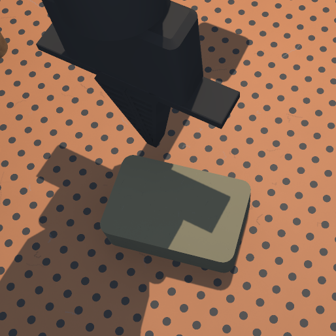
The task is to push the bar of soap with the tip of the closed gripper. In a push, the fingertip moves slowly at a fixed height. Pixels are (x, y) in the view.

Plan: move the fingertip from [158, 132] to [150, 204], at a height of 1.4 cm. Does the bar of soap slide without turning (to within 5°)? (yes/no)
no

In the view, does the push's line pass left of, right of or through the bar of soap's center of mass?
Left of it

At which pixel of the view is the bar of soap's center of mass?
[178, 213]

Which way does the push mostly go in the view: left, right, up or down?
down
